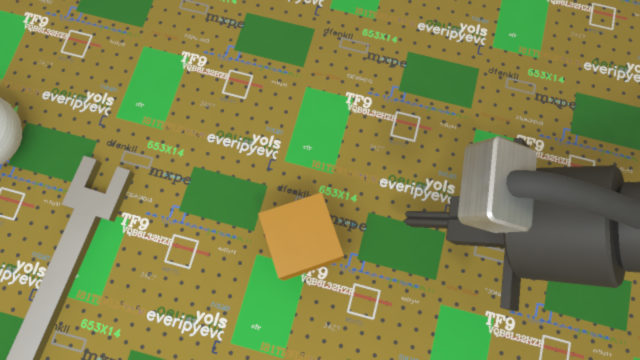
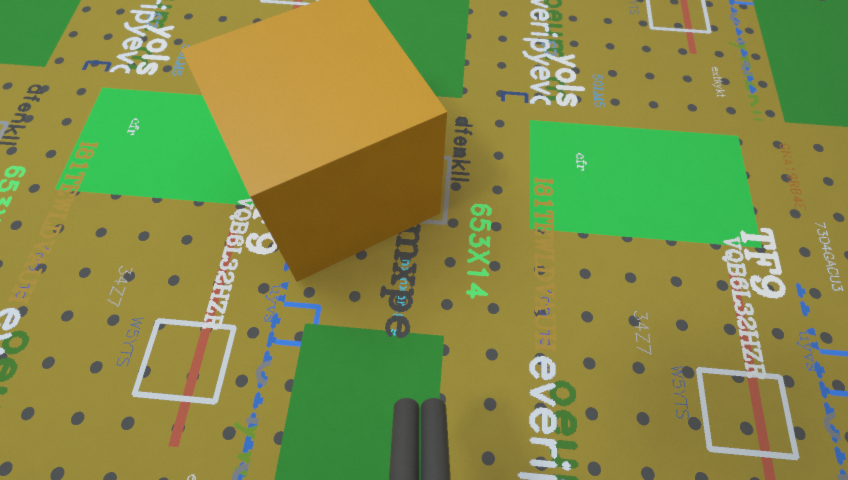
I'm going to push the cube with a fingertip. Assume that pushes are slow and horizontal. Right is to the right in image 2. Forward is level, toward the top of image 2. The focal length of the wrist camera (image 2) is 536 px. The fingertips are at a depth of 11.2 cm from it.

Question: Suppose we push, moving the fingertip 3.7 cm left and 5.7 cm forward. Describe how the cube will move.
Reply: It slides, and turns clockwise by about 15° (seen from above).
